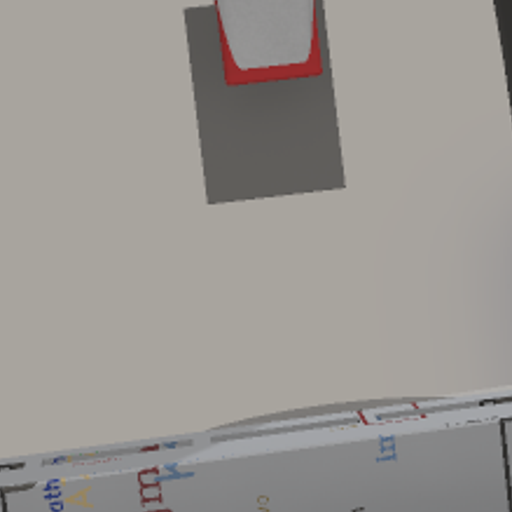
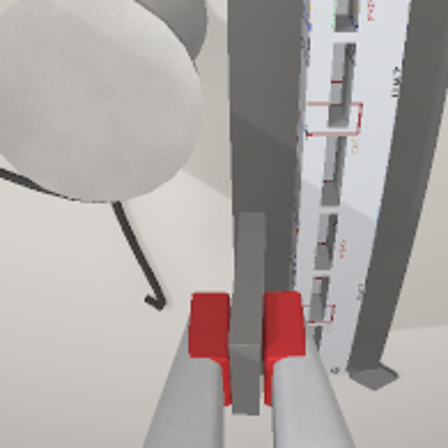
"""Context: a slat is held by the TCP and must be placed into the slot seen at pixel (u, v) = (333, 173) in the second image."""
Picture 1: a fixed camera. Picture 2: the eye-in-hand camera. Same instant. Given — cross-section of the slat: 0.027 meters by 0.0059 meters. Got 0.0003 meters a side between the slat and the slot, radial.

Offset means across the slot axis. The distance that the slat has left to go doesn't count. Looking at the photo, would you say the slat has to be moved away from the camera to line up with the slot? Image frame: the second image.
Yes

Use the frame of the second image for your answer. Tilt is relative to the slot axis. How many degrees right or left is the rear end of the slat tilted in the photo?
3° left.

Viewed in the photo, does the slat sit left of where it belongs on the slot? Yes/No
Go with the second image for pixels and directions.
Yes
